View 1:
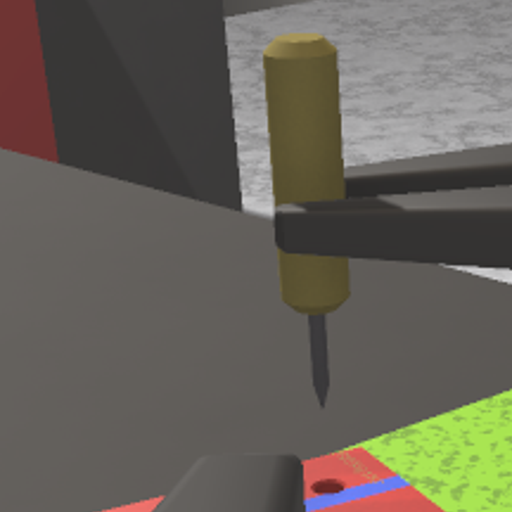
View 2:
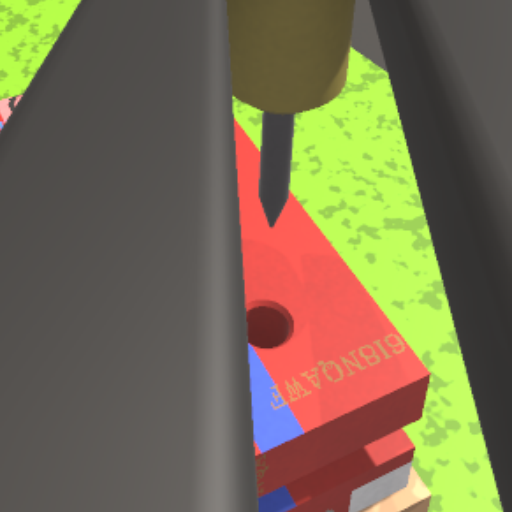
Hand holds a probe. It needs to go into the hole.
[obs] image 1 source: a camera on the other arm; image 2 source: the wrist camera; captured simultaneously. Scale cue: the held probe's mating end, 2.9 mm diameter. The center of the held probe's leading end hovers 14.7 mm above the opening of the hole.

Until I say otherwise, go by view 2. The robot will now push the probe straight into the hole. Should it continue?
Yes. It's lined up and straight, so slide it straight in.
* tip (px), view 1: [322, 407]
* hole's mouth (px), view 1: [328, 486]
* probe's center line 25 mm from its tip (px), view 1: [313, 264]
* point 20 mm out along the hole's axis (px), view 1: [320, 378]
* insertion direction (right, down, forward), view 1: [0.04, 0.88, 0.47]
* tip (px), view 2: [271, 226]
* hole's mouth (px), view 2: [264, 324]
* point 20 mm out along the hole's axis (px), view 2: [274, 187]
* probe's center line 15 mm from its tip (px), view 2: [279, 110]
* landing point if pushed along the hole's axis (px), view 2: [264, 324]
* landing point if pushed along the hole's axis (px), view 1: [328, 486]
